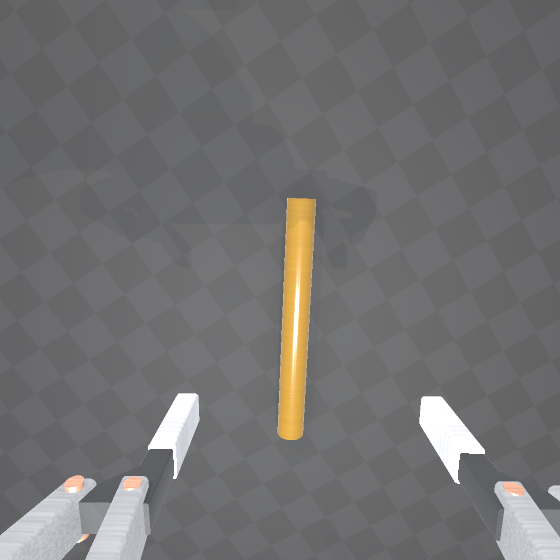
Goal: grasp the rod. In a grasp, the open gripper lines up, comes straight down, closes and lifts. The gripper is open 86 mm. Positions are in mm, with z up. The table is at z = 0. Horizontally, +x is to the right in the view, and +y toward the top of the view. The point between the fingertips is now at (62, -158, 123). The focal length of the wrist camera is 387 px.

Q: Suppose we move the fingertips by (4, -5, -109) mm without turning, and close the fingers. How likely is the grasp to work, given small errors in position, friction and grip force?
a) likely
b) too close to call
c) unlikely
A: b

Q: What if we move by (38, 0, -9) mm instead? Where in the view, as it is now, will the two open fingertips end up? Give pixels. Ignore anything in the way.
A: (294, 397) and (504, 399)

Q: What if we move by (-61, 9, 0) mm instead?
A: (41, 385) and (262, 388)
